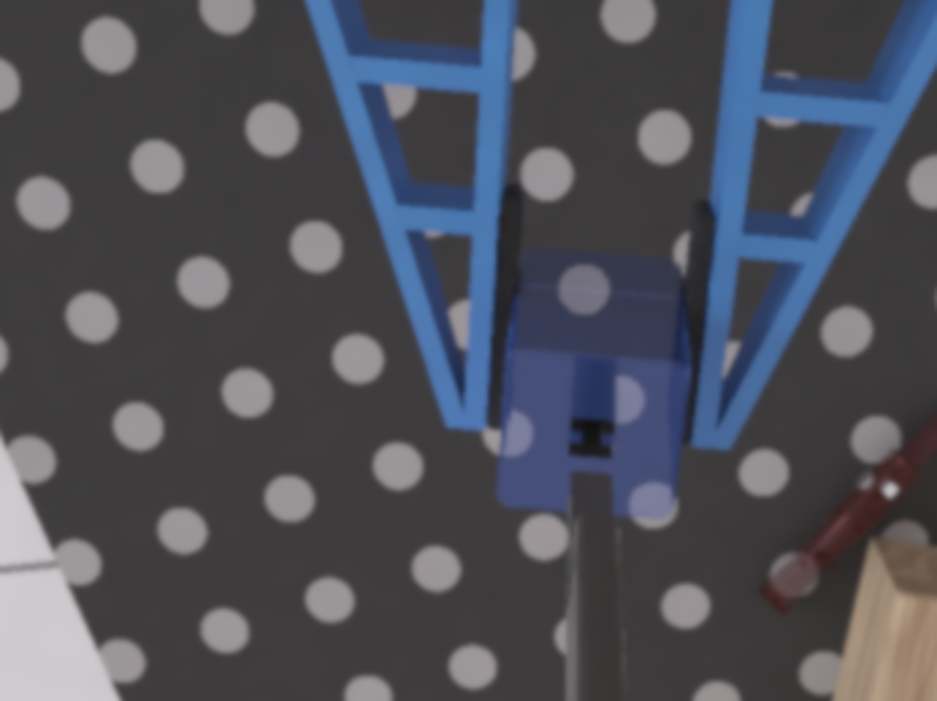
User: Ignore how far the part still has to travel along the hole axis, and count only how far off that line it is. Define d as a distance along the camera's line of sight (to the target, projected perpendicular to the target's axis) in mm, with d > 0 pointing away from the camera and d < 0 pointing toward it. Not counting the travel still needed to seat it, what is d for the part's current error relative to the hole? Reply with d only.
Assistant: 3

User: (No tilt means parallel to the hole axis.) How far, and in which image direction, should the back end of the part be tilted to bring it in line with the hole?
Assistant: 2° to the left
